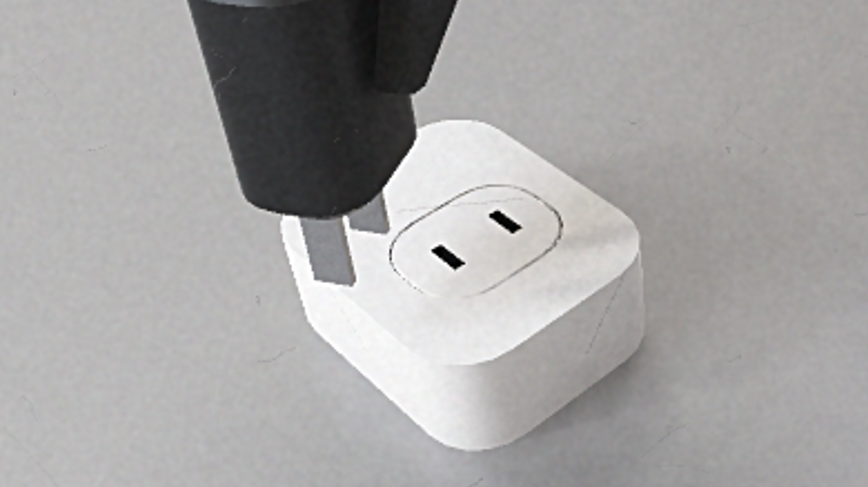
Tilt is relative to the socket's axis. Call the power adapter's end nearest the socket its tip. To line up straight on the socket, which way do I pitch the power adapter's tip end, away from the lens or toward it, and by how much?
Away from the lens, 2°

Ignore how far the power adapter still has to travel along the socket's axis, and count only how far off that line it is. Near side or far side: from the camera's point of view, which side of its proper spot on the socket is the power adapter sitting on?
Near side

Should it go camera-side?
No.

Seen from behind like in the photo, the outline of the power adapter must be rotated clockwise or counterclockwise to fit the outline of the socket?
clockwise

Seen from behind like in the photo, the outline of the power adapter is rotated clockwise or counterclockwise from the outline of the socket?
counterclockwise

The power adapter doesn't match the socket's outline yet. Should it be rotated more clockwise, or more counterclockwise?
It should be rotated more clockwise.

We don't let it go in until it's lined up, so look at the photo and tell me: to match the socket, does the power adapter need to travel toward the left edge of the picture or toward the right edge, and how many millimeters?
Toward the right edge, 20.1 mm

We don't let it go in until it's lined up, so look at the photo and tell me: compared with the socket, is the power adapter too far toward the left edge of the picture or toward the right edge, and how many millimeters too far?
Toward the left edge, 20.1 mm
